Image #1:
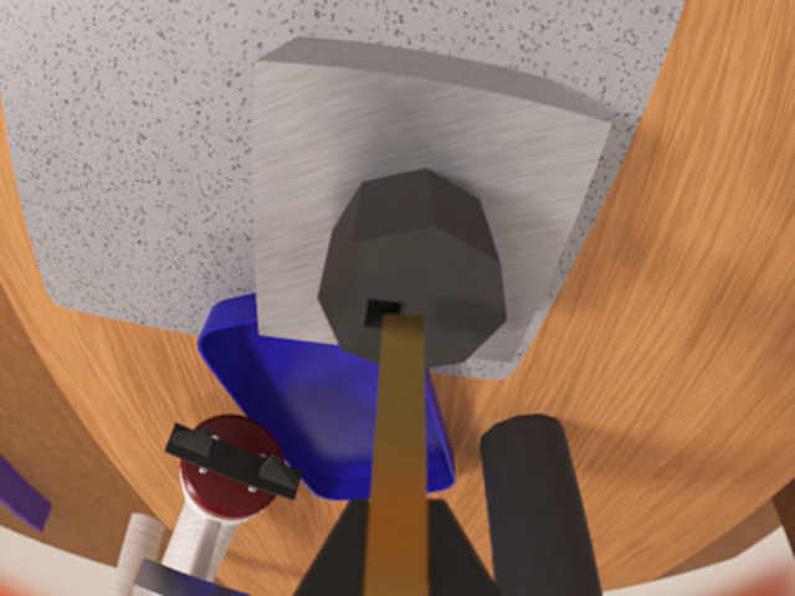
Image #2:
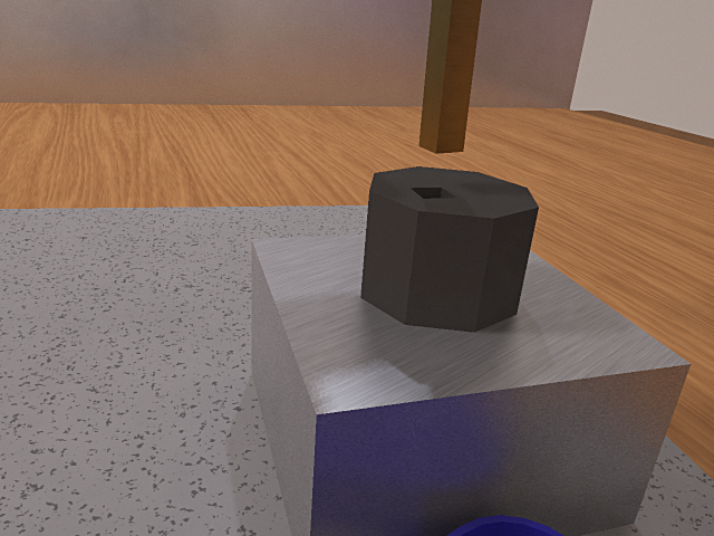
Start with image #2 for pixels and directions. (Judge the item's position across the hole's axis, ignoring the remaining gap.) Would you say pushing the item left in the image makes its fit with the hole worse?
No
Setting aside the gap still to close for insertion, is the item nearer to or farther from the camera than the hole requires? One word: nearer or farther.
farther
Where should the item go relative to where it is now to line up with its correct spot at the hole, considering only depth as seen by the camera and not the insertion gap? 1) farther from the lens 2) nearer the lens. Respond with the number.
2
